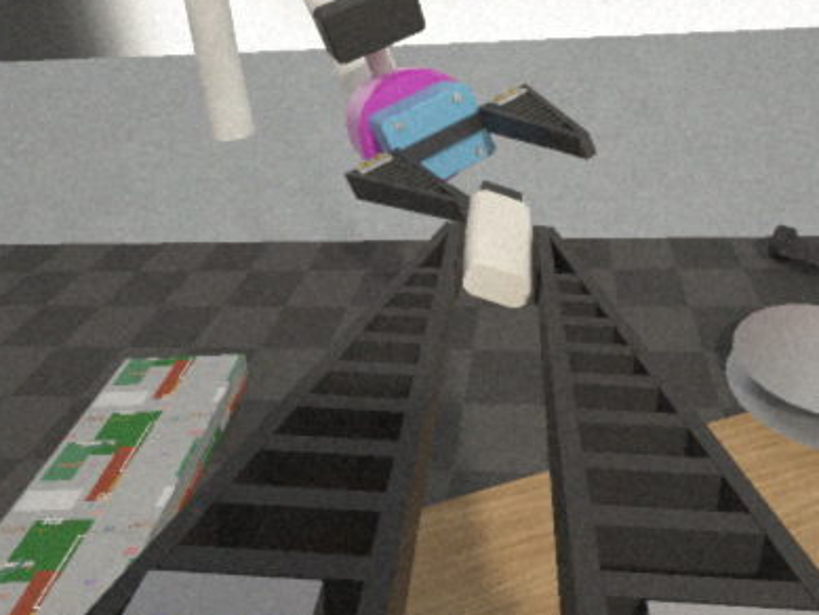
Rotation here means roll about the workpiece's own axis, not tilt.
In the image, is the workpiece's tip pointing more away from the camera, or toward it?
away
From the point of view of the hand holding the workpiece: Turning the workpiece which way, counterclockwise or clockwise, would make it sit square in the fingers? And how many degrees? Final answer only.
counterclockwise, 17.7 deg
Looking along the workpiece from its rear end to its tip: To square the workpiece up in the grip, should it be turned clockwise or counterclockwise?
counterclockwise
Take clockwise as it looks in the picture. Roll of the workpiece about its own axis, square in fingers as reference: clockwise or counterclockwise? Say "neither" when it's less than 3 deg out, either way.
clockwise
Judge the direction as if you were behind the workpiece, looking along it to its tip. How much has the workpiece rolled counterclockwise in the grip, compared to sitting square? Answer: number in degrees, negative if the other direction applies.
-17.7
